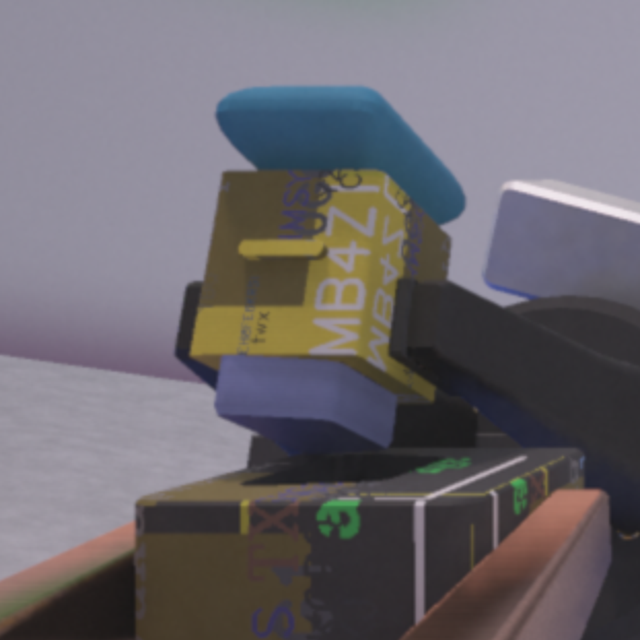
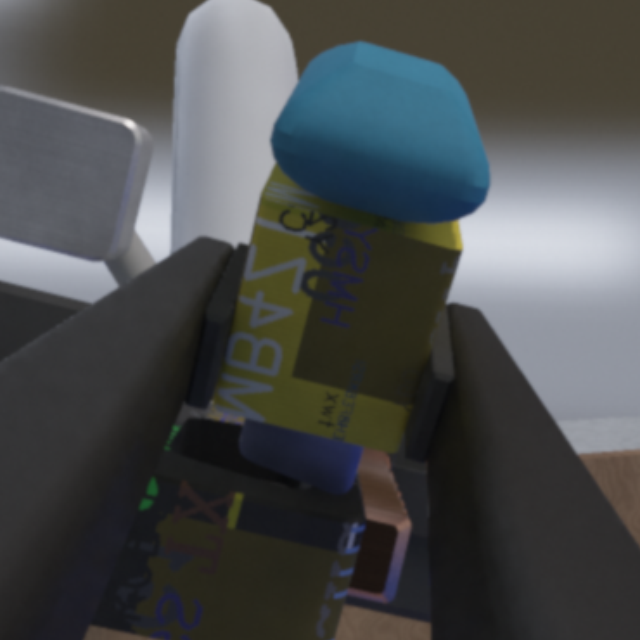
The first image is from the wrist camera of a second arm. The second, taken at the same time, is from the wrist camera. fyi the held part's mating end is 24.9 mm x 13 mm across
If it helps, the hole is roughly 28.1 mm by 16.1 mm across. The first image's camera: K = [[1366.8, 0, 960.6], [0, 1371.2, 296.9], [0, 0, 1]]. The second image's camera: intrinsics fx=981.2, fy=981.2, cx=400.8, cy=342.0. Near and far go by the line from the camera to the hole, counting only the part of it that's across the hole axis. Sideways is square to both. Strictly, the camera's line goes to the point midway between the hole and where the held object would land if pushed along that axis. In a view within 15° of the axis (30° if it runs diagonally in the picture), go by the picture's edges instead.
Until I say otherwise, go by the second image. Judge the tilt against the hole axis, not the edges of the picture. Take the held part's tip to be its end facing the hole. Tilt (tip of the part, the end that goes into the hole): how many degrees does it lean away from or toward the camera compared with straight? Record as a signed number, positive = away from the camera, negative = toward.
19°

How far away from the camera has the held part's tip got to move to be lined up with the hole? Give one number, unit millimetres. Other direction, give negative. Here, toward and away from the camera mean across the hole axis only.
1.3

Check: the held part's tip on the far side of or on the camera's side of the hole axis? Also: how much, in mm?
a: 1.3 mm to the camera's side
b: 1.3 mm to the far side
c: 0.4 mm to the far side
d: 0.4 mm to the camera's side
a

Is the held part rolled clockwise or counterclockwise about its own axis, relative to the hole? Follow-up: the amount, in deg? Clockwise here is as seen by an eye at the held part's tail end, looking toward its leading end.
0°
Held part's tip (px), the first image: x=311, y=435
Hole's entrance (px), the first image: x=354, y=468
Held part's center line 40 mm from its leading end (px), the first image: x=354, y=138
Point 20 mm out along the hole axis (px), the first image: x=353, y=305
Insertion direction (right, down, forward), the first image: [0.00, 1.00, 0.02]
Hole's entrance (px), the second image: x=245, y=447
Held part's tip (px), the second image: x=301, y=429
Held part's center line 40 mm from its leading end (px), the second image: x=392, y=96
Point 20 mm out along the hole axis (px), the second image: x=286, y=283
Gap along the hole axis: 3.9 mm
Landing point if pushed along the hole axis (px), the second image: x=293, y=461
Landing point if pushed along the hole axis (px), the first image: x=312, y=467

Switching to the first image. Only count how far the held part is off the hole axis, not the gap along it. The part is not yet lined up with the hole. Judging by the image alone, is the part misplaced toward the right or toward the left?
Toward the left

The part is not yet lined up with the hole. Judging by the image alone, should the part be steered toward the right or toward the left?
Toward the right
